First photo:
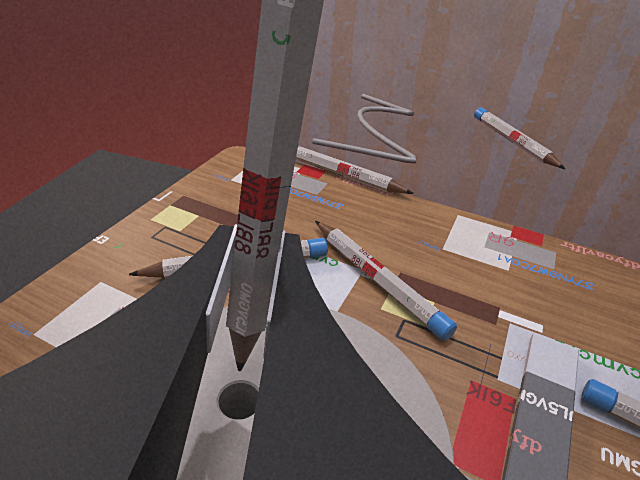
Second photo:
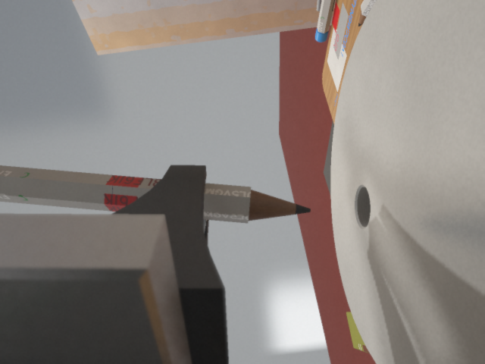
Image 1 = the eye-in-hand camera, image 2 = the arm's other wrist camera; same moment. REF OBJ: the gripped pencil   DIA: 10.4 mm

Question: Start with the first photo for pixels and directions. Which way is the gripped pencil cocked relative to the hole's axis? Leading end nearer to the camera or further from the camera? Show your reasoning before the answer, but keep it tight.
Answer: If it were straight, the gripped pencil would be seen about 37° from end-on
It's seen about 40° from end-on
Its back end leans 40 - 37 = 3° further from the camera, so its leading end points nearer to the camera
=> nearer
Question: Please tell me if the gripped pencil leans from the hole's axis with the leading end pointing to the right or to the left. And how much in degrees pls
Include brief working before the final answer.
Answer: Leading end at (239, 369)
50 mm back along its center line: (264, 198)
If it were straight, that would be at (247, 204)
The difference has a component of 17.3 px to the right
At about 5.26 px/mm, that's 17.3 / 5.26 = 3.3 mm
Its back end leans asin(3.3 / 50) = 4° that way, so its leading end points to the left
=> 4 degrees left
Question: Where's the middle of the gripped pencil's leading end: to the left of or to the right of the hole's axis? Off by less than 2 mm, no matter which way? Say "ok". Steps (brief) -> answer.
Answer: Leading end at (239, 369), hole at (239, 399)
Gap along the axis ≈ 15.0 mm
Pushed straight in, it lands at (238, 403)
Its miss has a component of 1.4 px to the left
Scale that way ≈ 3.69 px/mm
Offset = 1.4 / 3.69 = 0.4 mm
=> ok
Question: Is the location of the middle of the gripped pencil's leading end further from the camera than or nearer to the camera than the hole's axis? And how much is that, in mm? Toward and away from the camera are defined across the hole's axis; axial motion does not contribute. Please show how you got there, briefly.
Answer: The first photo: leading end at (239, 369), hole at (239, 399)
The second photo: leading end at (310, 210), hole at (362, 206)
Let g be the gap along the axis, d the offset away from the first photo's camera, and s the offset to the right in the first photo
s ≈ -0.4 mm
In the first photo it looks 7.1 mm out along the axis: 0.55 g + 0.83 d = 7.1
In the second photo it looks 13.8 mm out along the axis: 0.94 g + 0.28 d - 0.18 s = 13.8
Solving: g = 15.0 mm, d = -1.4 mm
=> 1.4 mm nearer
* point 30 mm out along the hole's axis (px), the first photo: (243, 325)
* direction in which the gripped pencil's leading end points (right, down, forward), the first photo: [-0.20, 0.83, 0.52]
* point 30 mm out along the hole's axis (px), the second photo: (256, 206)
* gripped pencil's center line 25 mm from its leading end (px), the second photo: (222, 202)
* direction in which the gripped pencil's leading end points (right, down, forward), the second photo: [1.00, 0.09, -0.02]
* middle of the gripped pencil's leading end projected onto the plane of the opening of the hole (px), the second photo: (363, 210)
